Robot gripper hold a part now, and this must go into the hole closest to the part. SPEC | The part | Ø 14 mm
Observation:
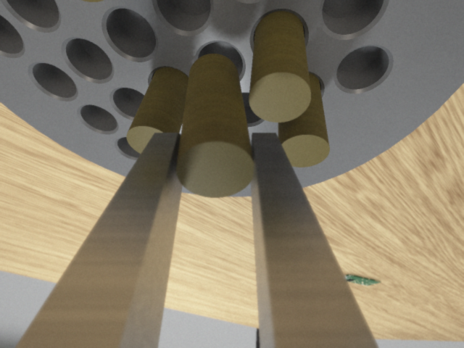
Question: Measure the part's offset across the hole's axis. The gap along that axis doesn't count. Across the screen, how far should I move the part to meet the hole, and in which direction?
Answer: 1 mm to the right
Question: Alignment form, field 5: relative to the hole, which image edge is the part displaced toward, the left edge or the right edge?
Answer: Left edge
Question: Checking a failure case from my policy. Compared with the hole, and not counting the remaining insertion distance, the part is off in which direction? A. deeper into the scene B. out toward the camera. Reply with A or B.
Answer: B
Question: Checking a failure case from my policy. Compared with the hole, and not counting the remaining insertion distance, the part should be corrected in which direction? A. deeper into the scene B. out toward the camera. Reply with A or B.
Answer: A
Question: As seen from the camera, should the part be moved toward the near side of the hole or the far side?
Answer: far
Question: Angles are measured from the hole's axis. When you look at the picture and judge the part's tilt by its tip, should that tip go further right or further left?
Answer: The tip should go further right.
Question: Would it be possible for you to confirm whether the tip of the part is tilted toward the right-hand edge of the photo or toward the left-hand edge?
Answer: It is tilted toward the left-hand edge.
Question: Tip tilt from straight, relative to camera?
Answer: 11.5° away from the camera.
